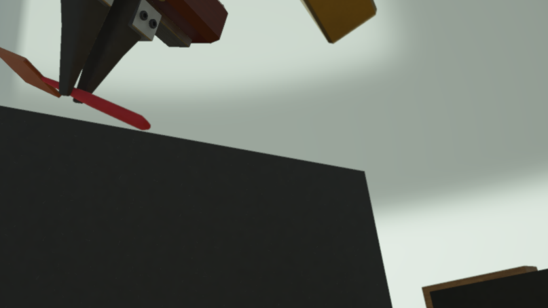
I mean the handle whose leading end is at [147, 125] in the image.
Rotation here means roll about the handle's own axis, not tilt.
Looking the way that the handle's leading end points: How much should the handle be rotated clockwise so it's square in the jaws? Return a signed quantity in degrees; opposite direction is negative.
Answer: 15
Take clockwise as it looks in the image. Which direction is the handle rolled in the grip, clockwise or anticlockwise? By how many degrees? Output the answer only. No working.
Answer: Clockwise, 15 degrees
